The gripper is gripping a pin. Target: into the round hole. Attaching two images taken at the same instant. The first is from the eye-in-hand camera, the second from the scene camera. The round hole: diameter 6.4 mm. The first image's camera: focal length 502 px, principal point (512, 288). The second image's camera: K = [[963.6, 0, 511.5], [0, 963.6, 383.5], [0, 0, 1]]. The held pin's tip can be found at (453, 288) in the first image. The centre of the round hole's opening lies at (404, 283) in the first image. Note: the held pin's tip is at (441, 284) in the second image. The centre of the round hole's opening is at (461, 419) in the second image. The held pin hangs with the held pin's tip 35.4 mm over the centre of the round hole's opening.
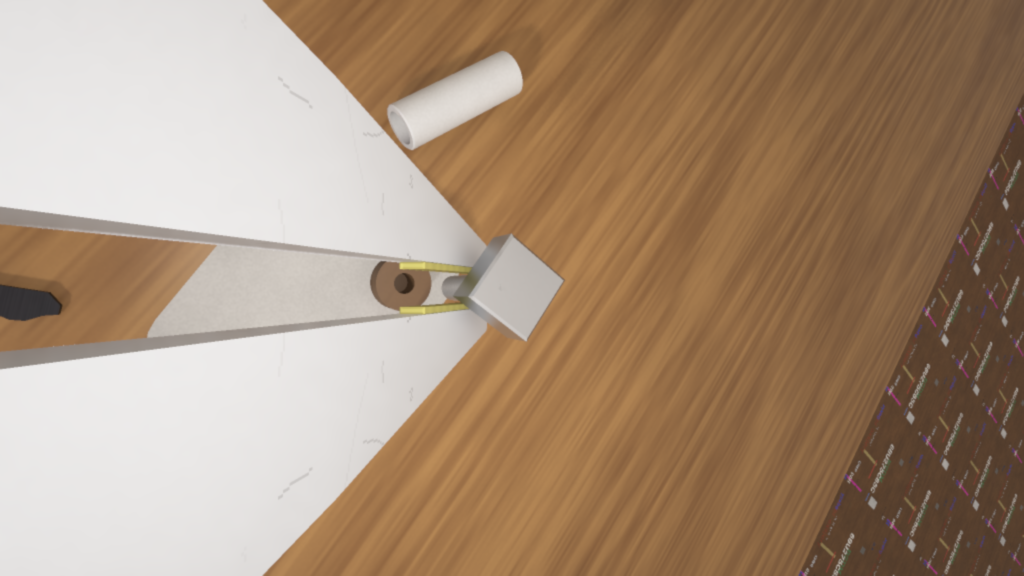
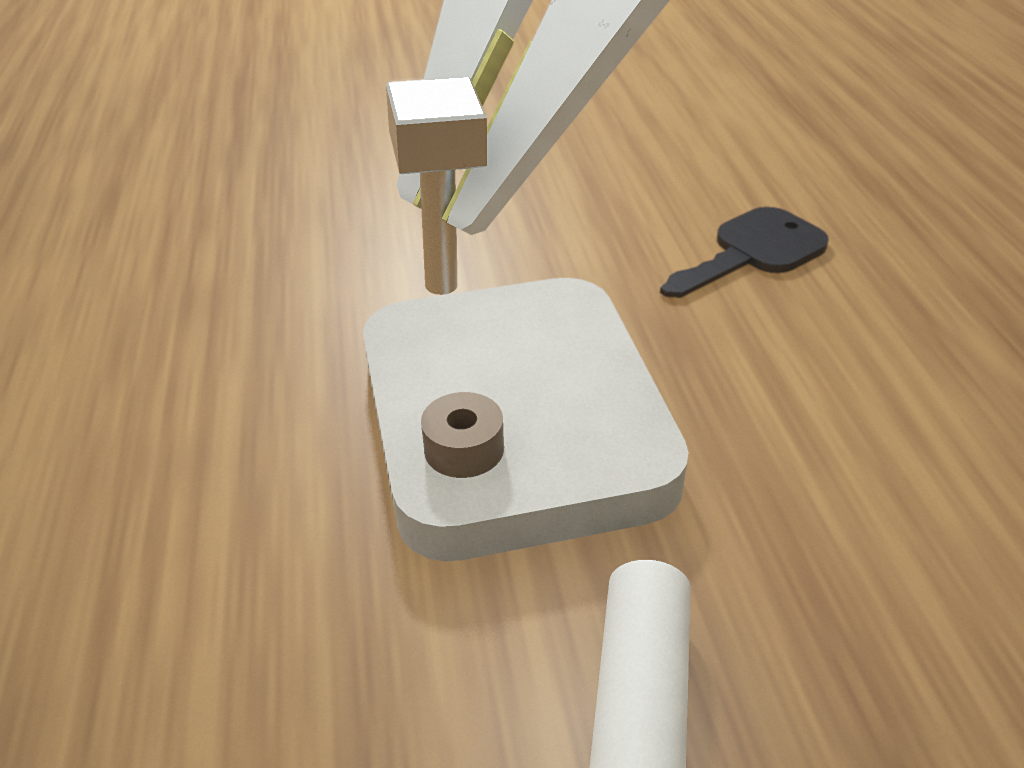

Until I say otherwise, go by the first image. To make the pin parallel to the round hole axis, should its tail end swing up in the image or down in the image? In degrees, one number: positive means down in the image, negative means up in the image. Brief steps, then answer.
Tip at (453, 288)
30 mm back along its center line: (505, 288)
If it were straight, that would be at (507, 295)
The difference has a component of 7.2 px up in the image
At about 5.29 px/mm, that's 7.2 / 5.29 = 1.4 mm
Its tail end leans asin(1.4 / 30) = 3° that way, so its tip points down in the image
So: 3
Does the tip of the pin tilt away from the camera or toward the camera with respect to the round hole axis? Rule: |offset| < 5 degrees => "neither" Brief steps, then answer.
If it were straight, the pin would be seen about 20° from end-on
It's seen about 19° from end-on
Its tail end leans 20 - 19 = 1° toward the camera, so its tip points away from the camera
So: neither
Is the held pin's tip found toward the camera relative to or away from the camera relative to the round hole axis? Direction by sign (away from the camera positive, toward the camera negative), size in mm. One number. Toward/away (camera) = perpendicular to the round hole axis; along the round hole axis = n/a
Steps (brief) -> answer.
The first image: tip at (453, 288), round hole at (404, 283)
The second image: tip at (441, 284), round hole at (461, 419)
Let g be the gap along the axis, d the offset away from the first image's camera, and s the offset downward in the first image
s ≈ -0.7 mm
In the first image it looks 11.6 mm out along the axis: 0.25 g + 0.97 d + 0.01 s = 11.6
In the second image it looks 24.5 mm out along the axis: 0.73 g - 0.39 d + 0.56 s = 24.5
Solving: g = 35.6 mm, d = 2.8 mm
So: 2.8
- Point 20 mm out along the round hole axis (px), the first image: (423, 286)
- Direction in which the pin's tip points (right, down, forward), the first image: [-0.44, 0.00, 0.90]
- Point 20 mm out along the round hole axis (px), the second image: (456, 343)
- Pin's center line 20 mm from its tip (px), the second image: (438, 188)
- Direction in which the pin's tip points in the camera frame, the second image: [-0.02, 0.74, 0.67]
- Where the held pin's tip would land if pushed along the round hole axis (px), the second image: (453, 426)
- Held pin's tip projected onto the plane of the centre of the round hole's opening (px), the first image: (413, 282)
